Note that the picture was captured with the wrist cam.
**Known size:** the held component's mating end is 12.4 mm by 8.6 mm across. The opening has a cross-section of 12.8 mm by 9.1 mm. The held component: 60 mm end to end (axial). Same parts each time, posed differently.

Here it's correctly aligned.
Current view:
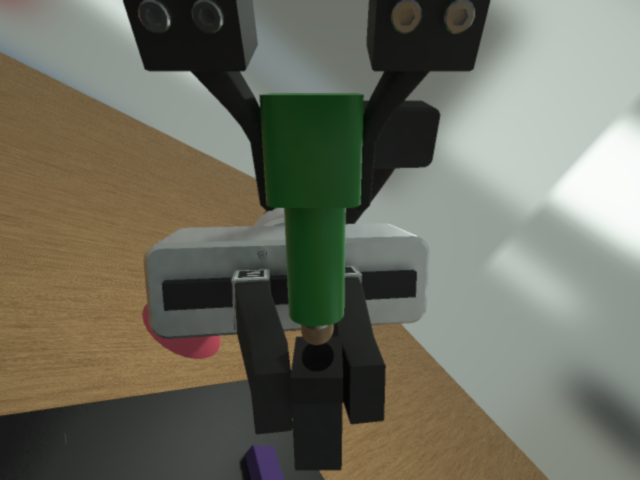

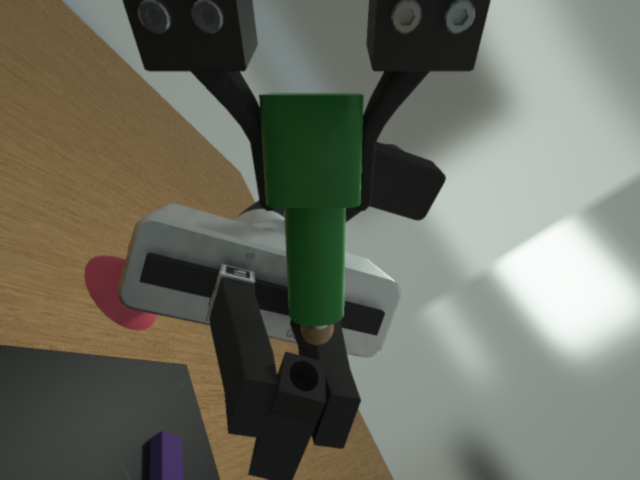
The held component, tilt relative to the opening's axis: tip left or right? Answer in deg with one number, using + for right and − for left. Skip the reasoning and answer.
18
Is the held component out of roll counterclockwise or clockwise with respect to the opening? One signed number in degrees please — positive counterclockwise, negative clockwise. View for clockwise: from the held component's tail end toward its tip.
0
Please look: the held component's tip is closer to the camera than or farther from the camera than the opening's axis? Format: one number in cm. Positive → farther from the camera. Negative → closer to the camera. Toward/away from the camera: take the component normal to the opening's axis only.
-0.53
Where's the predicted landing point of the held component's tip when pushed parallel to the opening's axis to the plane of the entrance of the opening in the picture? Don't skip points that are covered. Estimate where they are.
[296, 385]

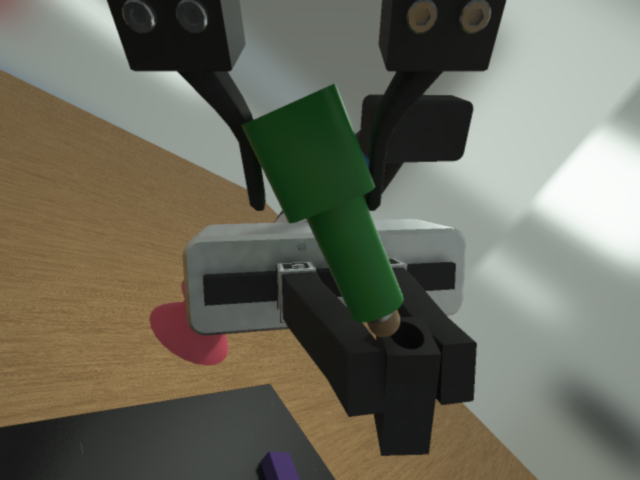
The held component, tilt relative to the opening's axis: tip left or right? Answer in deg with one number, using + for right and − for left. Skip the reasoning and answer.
22
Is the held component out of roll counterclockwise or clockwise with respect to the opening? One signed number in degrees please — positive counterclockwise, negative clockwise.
0
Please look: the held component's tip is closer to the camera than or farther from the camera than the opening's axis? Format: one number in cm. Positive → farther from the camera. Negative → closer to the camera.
-0.15
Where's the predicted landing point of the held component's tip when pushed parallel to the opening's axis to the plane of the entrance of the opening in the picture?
[384, 335]

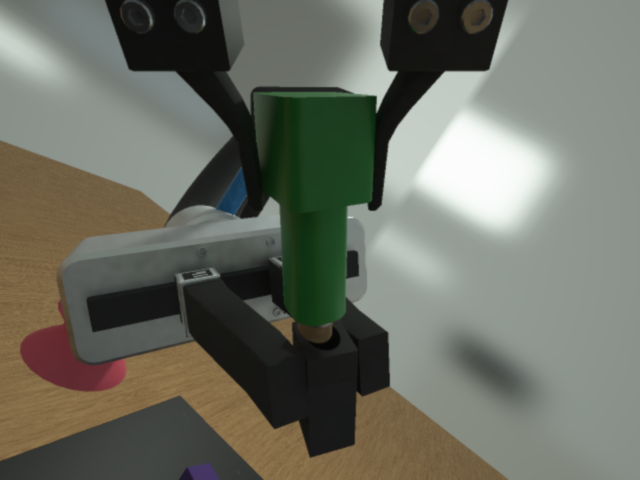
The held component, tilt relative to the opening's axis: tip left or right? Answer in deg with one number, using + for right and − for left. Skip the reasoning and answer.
0
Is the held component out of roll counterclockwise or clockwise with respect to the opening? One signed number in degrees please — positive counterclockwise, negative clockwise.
8
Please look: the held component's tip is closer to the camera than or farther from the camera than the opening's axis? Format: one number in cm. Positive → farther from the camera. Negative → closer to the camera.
0.02
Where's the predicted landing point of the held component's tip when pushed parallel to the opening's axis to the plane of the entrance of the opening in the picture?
[314, 335]

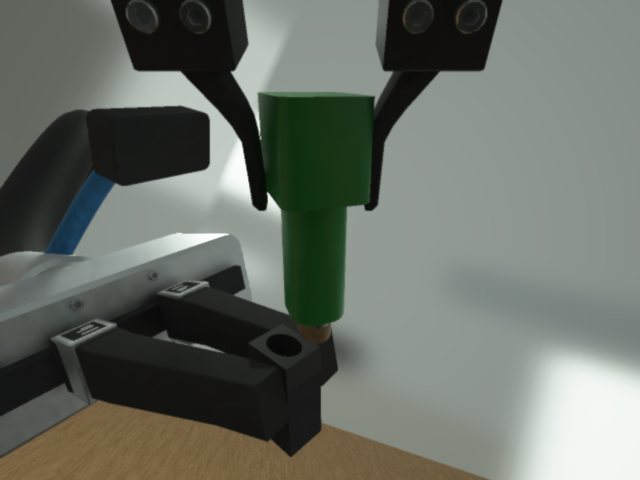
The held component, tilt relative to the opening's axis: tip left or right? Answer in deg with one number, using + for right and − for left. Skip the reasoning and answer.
-1
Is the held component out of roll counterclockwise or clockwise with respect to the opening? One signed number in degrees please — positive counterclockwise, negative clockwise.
-27
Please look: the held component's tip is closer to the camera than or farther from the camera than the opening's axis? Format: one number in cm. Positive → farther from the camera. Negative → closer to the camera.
-0.89
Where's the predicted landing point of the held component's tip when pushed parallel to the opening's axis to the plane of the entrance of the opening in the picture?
[314, 362]

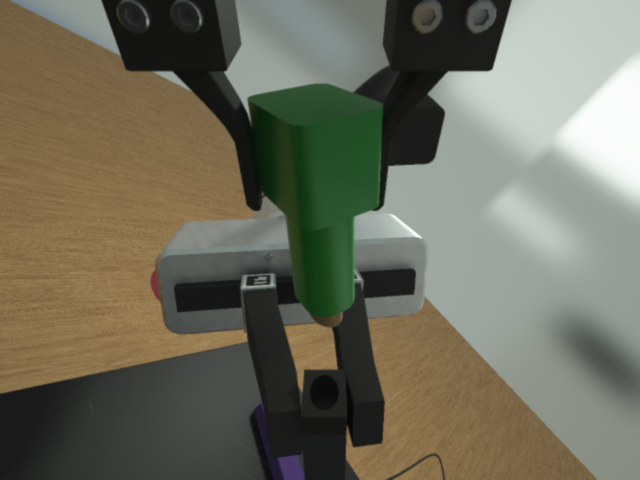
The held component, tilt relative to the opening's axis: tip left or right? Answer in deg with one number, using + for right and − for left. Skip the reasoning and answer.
2
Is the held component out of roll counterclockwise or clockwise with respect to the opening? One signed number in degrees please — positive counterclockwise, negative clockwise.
32
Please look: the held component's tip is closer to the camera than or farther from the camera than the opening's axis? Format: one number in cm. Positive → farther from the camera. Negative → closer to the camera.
0.60
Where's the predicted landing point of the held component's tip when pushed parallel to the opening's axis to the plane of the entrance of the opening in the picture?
[325, 376]

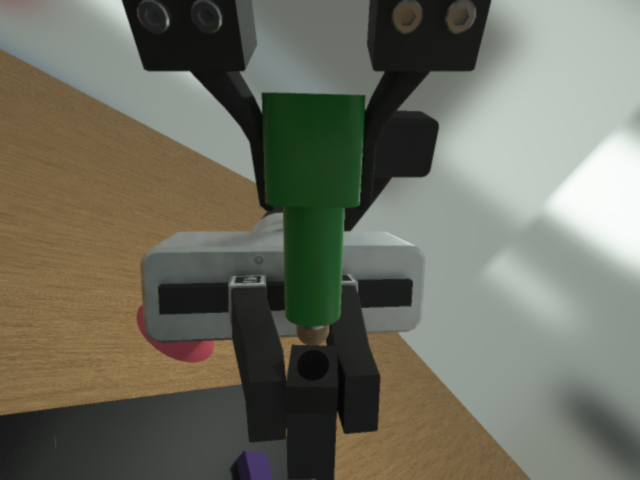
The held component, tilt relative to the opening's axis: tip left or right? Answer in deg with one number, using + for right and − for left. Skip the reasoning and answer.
0
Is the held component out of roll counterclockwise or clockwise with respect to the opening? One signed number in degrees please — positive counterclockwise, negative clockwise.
0
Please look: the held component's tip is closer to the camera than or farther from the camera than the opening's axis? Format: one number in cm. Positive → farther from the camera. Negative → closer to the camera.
-0.01
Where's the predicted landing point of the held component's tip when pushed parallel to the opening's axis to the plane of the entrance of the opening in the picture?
[312, 364]

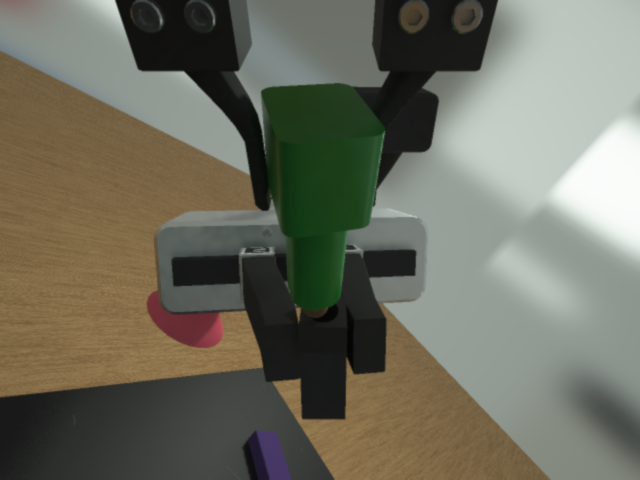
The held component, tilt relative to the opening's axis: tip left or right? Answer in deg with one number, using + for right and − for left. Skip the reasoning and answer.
-2
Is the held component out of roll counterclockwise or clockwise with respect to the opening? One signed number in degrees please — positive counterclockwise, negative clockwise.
16
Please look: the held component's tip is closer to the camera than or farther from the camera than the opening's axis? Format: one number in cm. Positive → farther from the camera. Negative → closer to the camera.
0.12
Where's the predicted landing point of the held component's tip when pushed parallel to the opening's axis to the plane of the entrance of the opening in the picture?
[313, 308]
